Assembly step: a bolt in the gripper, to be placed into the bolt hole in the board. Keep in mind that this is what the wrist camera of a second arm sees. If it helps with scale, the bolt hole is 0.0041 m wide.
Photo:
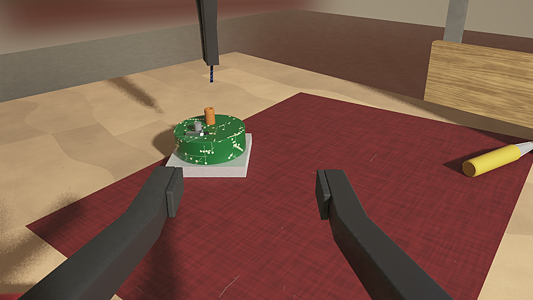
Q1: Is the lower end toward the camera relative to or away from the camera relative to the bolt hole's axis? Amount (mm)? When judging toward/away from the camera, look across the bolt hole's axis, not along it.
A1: Can't tell exactly from this view: somewhere between 4.0 mm toward and 7.0 mm away. I'd look again from closer, or from another side.
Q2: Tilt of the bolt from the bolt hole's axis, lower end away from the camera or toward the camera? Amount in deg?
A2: Can't tell exactly from this view: probably between 45 degrees toward and 1 degree toward. I'd look again from closer, or from another side.
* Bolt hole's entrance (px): (209, 108)
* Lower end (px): (211, 82)
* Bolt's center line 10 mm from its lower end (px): (211, 69)
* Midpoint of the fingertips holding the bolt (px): (210, 61)
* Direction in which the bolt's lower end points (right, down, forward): [-0.04, 0.98, 0.20]
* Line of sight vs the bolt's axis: 88 degrees
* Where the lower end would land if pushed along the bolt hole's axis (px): (213, 108)
